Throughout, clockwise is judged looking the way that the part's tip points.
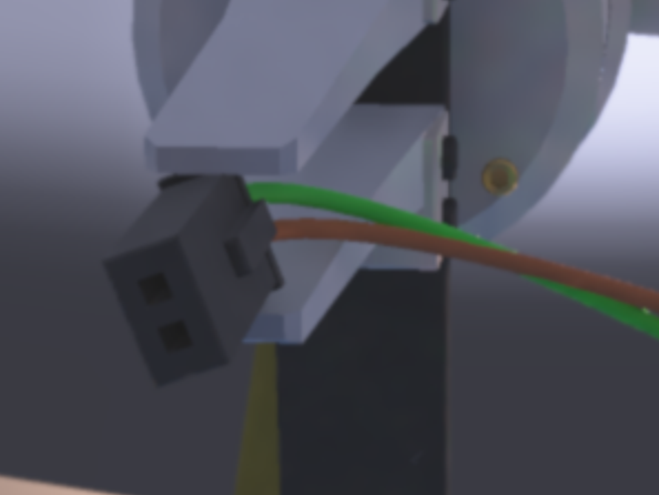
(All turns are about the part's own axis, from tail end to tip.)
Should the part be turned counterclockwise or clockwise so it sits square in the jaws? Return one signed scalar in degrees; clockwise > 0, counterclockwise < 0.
-20
